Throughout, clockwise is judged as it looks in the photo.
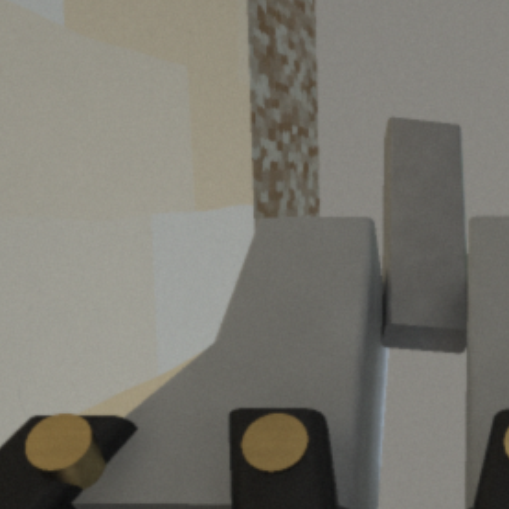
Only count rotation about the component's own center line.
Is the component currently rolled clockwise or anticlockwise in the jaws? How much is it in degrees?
Clockwise, 12 degrees
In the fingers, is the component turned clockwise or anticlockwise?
Clockwise
